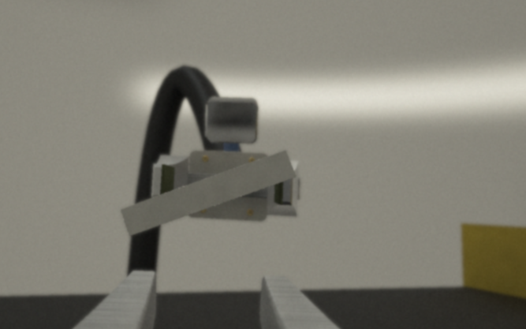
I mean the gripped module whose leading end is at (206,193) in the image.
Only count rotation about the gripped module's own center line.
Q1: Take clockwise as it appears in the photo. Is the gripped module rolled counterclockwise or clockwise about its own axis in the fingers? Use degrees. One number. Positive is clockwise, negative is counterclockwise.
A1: -22
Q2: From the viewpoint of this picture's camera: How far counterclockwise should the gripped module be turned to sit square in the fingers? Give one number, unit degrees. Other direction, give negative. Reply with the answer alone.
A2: -22
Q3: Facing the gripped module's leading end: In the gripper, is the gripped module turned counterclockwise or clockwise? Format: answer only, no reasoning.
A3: counterclockwise
